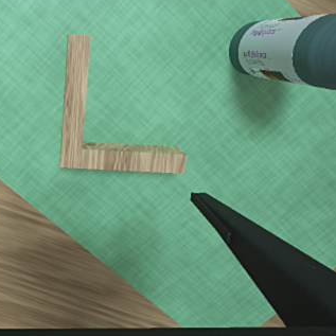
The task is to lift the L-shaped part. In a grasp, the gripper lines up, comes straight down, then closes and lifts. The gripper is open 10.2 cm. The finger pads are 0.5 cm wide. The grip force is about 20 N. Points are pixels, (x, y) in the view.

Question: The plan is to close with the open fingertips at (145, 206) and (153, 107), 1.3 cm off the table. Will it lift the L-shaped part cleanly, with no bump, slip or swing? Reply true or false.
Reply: true
